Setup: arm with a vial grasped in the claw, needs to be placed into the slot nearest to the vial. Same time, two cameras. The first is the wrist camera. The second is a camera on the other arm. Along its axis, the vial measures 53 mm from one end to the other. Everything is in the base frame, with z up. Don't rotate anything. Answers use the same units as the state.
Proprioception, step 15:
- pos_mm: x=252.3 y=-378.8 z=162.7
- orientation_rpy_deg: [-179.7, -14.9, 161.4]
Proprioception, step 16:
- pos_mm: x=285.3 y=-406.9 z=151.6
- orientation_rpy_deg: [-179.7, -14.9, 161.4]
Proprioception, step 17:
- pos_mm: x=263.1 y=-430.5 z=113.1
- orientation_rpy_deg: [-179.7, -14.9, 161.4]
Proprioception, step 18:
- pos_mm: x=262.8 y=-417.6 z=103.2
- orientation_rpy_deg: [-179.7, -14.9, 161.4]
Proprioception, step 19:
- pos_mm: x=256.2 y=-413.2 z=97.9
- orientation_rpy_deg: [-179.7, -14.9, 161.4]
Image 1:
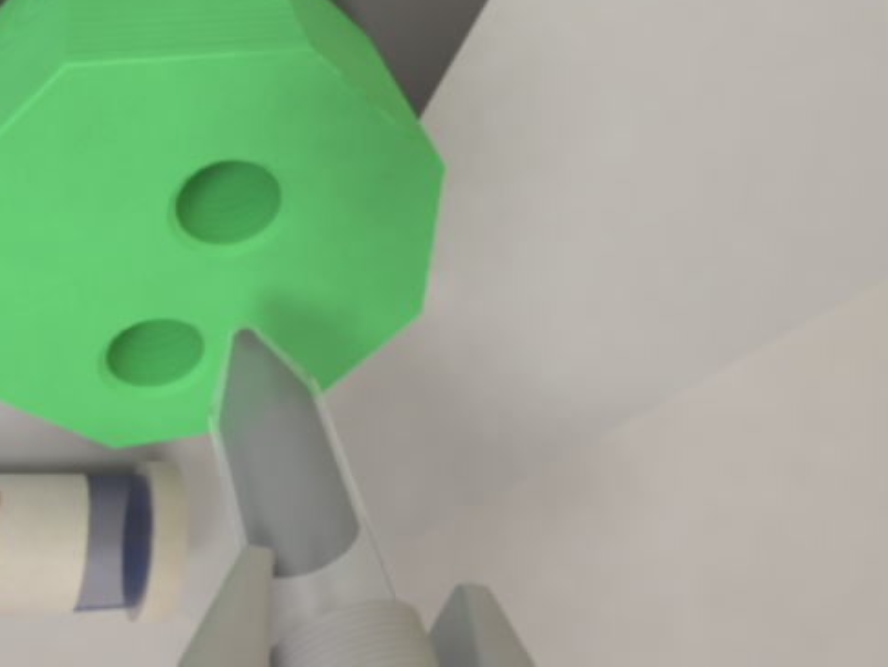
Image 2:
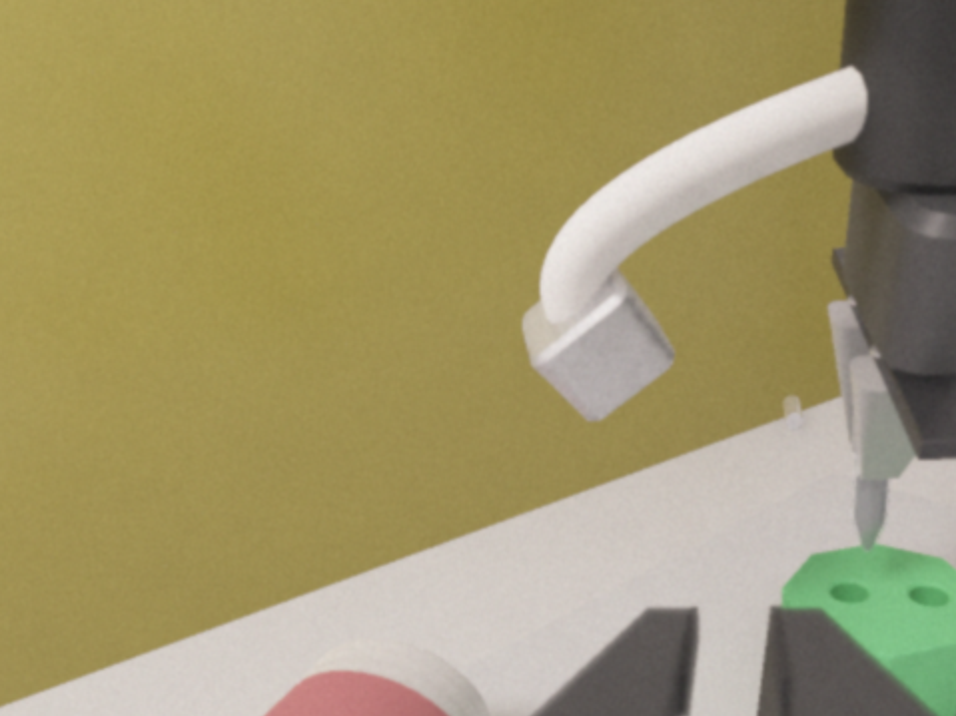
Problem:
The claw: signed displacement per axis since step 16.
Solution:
x=-29.1 y=-6.3 z=-53.7

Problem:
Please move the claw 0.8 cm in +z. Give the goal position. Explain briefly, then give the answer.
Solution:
Now at x=256.2 y=-413.2 z=97.9
Move by x=0.0 y=0.0 z=8.0
x: 256.2 + 0.0 = 256.2
y: -413.2 + 0.0 = -413.2
z: 97.9 + 8.0 = 105.9
=> x=256.2 y=-413.2 z=105.9
